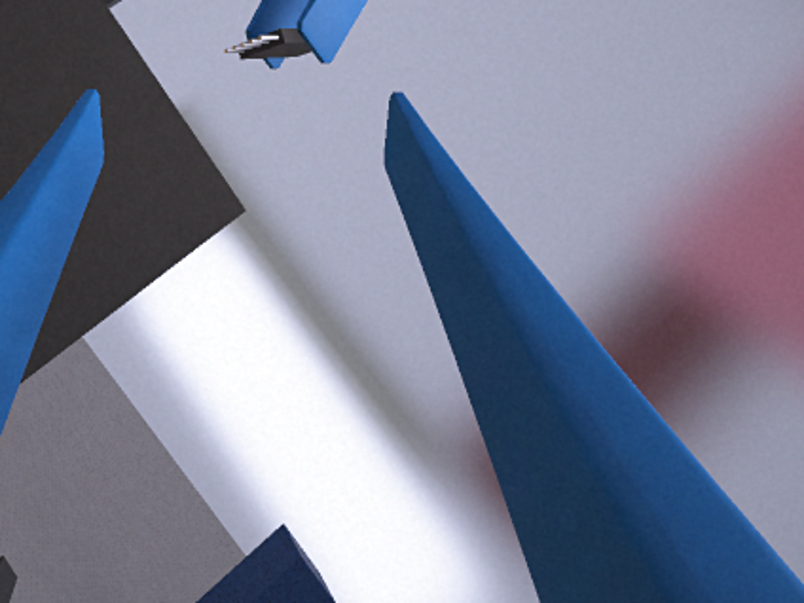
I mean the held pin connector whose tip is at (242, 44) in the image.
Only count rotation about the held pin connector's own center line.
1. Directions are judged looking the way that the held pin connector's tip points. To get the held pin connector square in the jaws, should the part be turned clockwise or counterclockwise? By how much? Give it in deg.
9.5 degrees counterclockwise
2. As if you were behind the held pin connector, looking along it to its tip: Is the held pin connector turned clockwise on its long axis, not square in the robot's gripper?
yes
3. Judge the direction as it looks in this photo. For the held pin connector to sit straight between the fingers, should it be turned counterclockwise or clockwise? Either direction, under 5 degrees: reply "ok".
clockwise
